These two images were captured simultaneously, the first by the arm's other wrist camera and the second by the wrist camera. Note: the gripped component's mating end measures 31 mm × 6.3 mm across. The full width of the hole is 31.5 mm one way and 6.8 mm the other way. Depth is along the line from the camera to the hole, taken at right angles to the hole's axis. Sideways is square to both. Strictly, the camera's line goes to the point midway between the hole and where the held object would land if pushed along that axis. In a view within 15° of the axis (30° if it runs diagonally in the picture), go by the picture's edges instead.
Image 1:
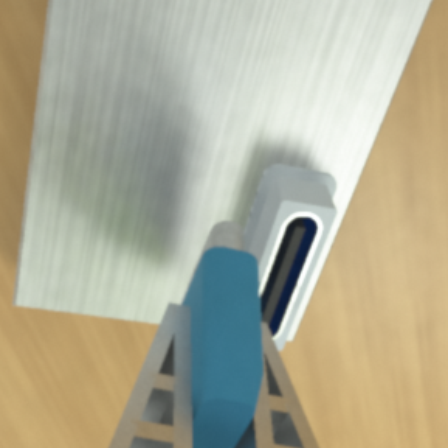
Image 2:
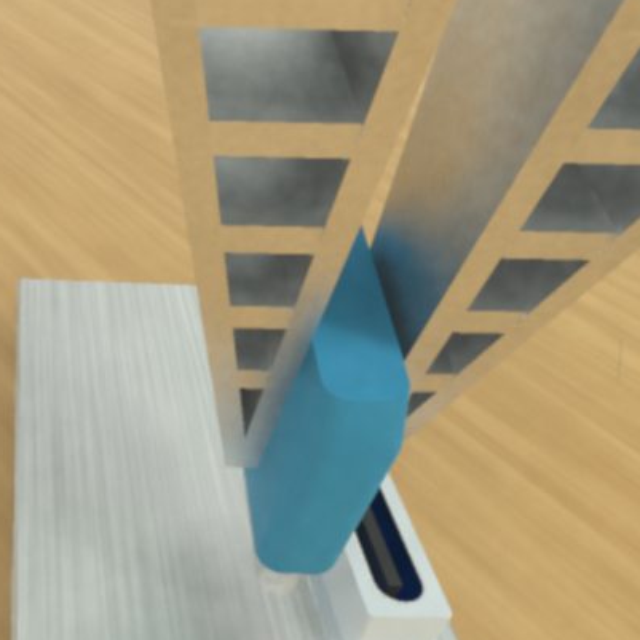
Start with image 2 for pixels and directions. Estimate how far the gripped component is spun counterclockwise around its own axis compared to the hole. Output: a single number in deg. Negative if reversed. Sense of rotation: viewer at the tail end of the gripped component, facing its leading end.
-3
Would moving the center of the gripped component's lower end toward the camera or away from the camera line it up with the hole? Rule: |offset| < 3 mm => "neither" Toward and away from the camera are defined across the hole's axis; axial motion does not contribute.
away
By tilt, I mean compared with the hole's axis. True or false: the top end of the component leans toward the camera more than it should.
True
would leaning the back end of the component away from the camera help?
yes
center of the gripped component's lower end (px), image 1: (207,278)
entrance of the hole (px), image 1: (282,281)
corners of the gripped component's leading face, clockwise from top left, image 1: (215,217), (248,225), (199,330), (170,324)
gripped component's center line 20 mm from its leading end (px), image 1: (206,358)
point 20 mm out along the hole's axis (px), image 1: (300,346)
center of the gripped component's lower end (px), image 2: (267,496)
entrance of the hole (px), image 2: (369,513)
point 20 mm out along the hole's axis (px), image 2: (418,410)
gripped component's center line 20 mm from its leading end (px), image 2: (300,409)
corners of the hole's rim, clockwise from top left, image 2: (319,441), (361,442), (430,601), (380,600)
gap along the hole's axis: 3.0 mm
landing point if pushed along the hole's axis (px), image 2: (262,510)
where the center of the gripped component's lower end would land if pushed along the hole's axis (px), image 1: (205,269)
